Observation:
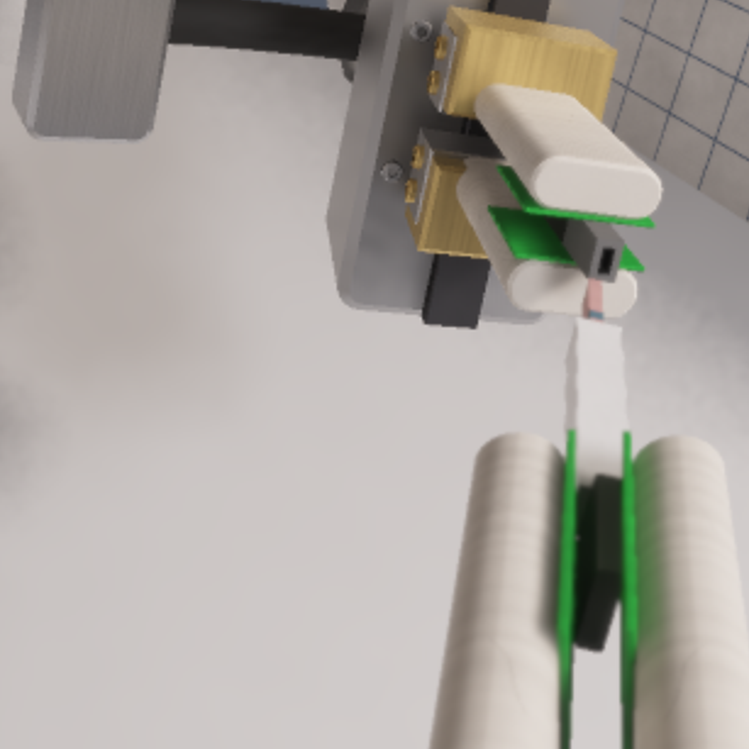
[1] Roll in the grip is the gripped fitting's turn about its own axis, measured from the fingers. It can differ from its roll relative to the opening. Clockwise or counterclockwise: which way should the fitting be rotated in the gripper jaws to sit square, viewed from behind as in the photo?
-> Counterclockwise
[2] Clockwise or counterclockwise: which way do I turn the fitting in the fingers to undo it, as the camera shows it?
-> counterclockwise
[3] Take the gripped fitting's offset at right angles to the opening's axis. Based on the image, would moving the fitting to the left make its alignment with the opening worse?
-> Yes
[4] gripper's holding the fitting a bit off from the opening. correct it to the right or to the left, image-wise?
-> to the right
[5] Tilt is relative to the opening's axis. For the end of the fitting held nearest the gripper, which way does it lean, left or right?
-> left
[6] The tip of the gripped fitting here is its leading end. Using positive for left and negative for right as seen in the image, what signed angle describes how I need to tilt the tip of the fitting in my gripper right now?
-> 16°
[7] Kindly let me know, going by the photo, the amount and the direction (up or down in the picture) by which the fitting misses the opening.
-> Up, 3.6 mm
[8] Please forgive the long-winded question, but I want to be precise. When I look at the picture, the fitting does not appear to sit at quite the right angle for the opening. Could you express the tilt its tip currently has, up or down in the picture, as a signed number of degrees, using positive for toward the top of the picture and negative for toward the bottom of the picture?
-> +2°
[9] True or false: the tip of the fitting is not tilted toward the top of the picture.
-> False
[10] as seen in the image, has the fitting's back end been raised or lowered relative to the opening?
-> it's been lowered.
